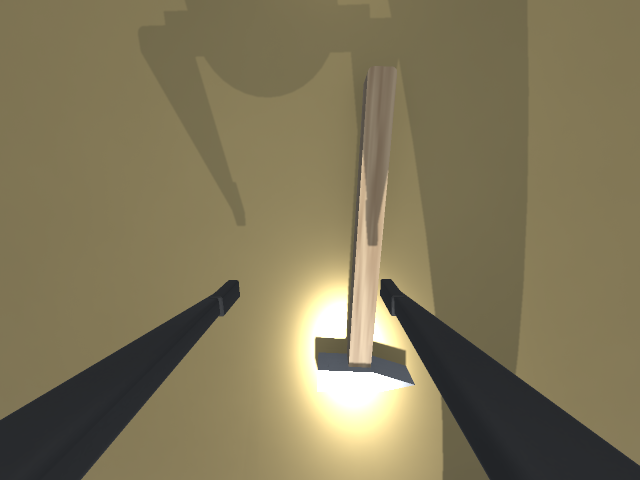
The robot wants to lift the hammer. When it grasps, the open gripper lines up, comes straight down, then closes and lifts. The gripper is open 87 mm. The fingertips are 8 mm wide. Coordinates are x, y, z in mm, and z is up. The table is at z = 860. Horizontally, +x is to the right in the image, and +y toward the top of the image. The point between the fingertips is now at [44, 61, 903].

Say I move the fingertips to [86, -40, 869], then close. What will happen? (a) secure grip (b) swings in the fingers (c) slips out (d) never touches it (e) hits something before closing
c

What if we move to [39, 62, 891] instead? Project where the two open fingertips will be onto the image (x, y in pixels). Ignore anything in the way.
[238, 279] and [368, 279]

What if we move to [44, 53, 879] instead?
[252, 285] and [371, 284]
